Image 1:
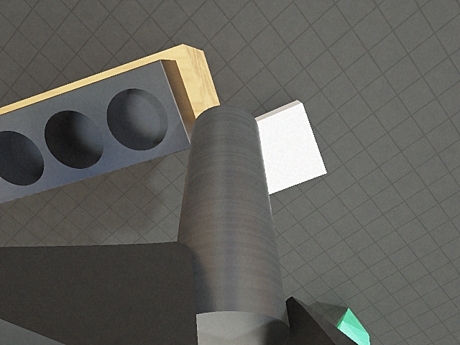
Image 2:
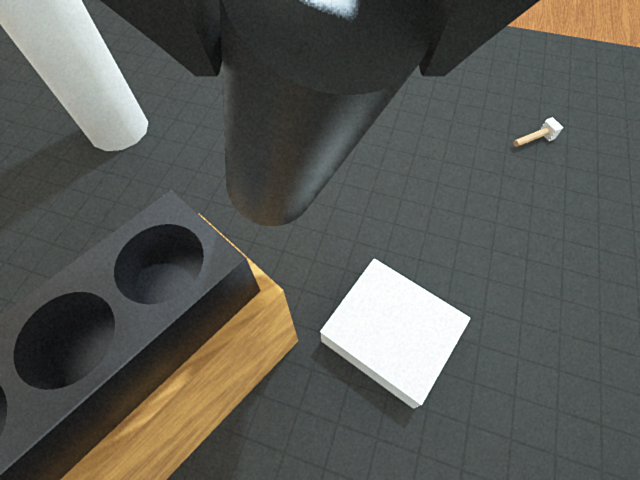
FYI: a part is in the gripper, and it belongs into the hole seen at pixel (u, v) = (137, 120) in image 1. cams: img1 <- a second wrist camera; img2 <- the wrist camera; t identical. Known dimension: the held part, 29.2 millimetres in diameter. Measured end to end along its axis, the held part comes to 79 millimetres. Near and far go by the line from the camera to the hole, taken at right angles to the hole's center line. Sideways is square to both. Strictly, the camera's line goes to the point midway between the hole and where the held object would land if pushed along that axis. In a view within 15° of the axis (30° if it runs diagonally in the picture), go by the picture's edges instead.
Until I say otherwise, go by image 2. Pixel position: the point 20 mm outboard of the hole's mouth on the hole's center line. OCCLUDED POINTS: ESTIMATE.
[132, 232]
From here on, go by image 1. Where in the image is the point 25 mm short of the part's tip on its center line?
[225, 174]
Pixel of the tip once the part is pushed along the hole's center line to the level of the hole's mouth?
[227, 126]
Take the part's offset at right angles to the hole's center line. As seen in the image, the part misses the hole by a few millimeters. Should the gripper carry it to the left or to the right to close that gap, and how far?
To the left, 44.7 mm
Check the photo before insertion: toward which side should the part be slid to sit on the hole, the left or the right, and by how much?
The left, 44.7 mm
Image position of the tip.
[225, 134]
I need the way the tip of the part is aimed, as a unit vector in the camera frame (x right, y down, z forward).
[-0.01, -0.69, 0.72]
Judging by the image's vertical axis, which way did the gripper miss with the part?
Down
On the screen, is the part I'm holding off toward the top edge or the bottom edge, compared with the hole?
bottom
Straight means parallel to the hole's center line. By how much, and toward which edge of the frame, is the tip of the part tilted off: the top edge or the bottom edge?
23° toward the top edge
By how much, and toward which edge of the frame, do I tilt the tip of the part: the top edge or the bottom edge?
23° toward the bottom edge
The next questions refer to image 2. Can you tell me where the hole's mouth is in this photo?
[159, 261]
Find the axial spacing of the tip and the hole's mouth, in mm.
17.0 mm
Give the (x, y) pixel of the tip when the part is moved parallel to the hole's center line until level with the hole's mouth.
[277, 211]
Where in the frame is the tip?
[271, 183]
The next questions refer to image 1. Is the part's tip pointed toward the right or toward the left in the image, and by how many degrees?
Toward the left, 4°
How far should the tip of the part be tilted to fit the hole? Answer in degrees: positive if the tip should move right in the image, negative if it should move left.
+4°
